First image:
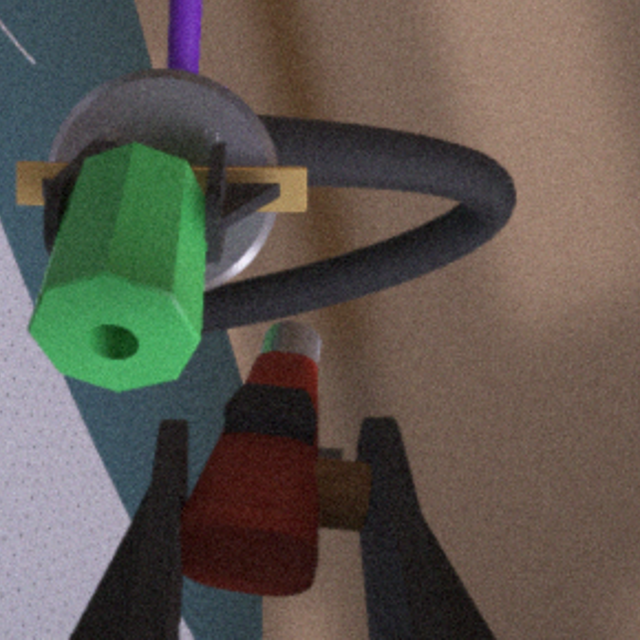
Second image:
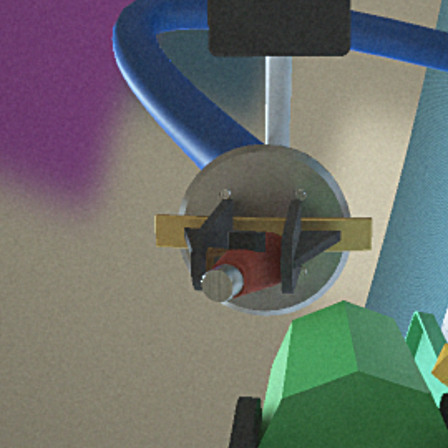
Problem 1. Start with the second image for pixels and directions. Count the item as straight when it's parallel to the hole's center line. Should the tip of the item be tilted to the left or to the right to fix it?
The tip should be tilted to the right.
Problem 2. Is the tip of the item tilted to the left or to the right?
The tip is tilted to the left.
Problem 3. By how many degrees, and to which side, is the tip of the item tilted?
10.6° to the left
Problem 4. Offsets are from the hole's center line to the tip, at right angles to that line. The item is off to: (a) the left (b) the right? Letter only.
a
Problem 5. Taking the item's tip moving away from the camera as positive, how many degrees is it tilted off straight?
3.0°
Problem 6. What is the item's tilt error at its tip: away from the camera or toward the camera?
The tip is off by 3.0° away from the camera.
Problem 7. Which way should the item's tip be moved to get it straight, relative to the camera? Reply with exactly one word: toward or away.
toward
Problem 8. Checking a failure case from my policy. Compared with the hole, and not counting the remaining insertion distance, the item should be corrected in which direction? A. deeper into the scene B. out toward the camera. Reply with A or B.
A
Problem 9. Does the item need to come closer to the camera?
No.
